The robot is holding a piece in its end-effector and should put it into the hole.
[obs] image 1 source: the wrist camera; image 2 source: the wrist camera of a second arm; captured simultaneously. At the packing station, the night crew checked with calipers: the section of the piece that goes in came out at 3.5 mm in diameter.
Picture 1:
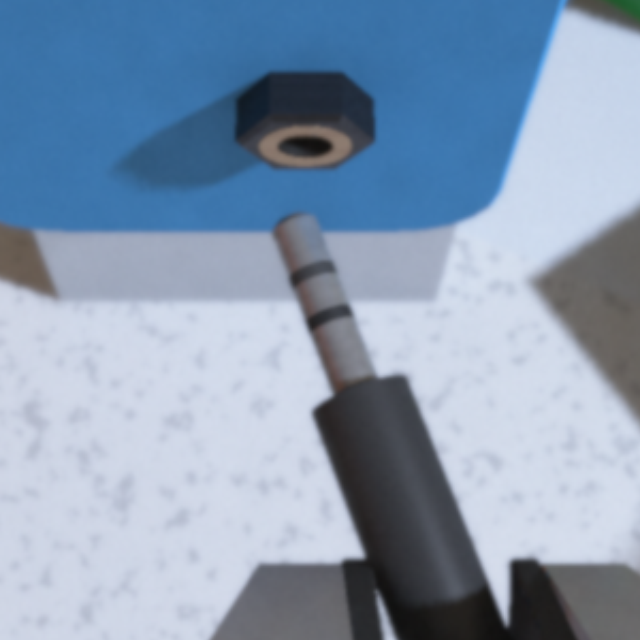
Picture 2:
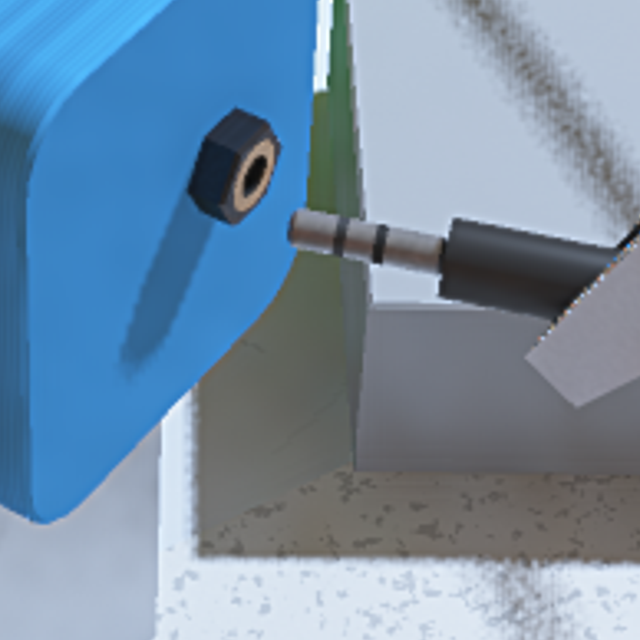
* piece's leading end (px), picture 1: [291, 220]
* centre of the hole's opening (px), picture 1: [305, 146]
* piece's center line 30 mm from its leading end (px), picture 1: [444, 617]
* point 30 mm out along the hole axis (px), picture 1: [308, 565]
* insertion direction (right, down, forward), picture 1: [0.00, -0.92, 0.39]
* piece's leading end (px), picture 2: [289, 226]
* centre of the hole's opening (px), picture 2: [253, 175]
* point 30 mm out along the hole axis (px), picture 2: [554, 310]
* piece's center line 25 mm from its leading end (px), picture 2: [571, 282]
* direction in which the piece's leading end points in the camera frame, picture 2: [-0.96, -0.19, 0.18]
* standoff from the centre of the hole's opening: 5 mm
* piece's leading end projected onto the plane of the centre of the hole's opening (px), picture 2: [246, 206]
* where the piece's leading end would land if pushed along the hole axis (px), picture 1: [291, 163]
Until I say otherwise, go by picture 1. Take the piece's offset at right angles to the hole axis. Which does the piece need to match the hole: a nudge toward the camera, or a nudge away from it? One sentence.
It needs a nudge toward the camera.
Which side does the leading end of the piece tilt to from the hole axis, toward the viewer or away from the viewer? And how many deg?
toward, 2°
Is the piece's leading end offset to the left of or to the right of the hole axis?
left
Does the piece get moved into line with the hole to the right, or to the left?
right
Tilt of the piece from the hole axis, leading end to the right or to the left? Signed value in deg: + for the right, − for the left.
-20
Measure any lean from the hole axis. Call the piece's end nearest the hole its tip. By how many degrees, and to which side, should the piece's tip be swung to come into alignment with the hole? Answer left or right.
20 degrees, right
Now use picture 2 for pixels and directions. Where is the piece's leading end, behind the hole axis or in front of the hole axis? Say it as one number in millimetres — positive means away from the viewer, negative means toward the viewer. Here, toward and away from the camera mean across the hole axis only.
1
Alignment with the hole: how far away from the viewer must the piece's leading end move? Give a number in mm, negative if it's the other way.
-1
